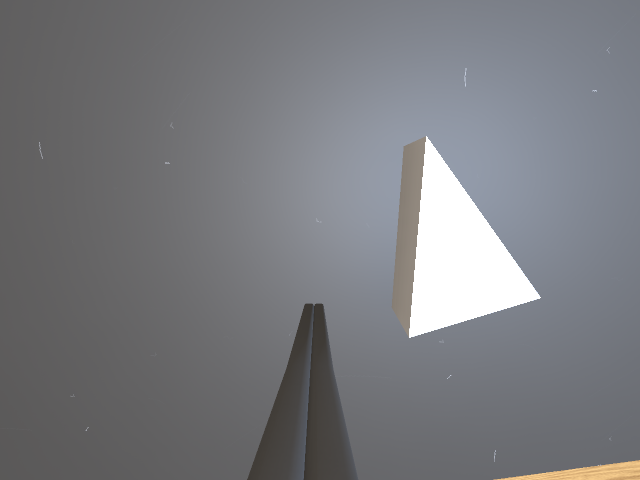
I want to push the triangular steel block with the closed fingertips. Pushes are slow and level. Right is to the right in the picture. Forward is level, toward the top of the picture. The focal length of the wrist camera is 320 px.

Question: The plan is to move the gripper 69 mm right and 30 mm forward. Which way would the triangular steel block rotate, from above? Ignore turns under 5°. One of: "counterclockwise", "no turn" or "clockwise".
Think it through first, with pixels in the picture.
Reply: The push goes from (314, 309) to (464, 248).
In the picture, it goes mostly right.
The center of mass is at (443, 252). Projected to the push's height, it's at (453, 257).
The push's line passes through the center of mass.
Pushing right, through the center of mass, slides it with almost no turn.
Answer: no turn

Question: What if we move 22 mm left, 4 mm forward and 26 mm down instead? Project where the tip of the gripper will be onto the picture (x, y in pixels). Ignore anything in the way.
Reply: (274, 284)

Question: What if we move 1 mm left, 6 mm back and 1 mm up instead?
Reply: (312, 322)
